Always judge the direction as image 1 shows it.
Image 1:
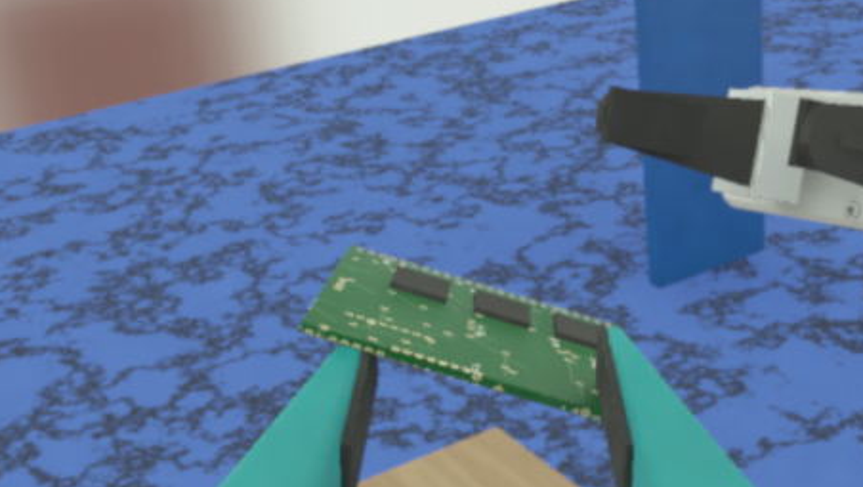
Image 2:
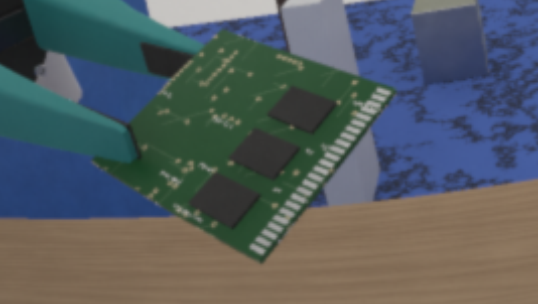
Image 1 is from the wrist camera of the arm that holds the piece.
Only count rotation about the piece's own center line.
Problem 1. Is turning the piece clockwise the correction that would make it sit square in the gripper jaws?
No
